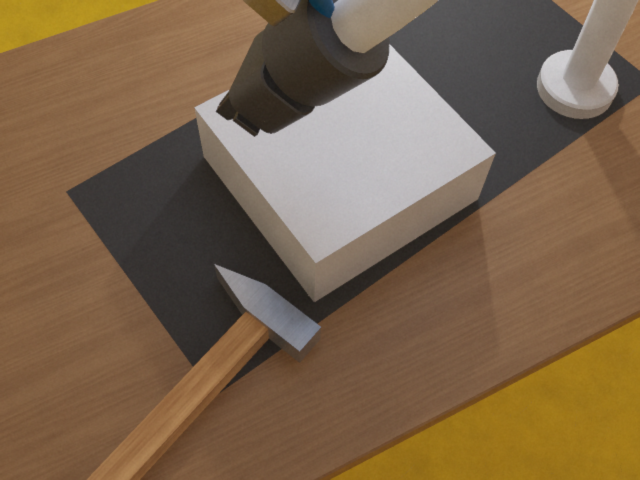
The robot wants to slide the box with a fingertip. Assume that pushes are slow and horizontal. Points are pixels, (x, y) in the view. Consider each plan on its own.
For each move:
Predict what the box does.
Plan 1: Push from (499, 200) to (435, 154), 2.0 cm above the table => It slides, and turns counterclockwise by about 15° (seen from above).
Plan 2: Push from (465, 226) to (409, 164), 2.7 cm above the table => It slides, and turns counterclockwise by about 15° (seen from above).
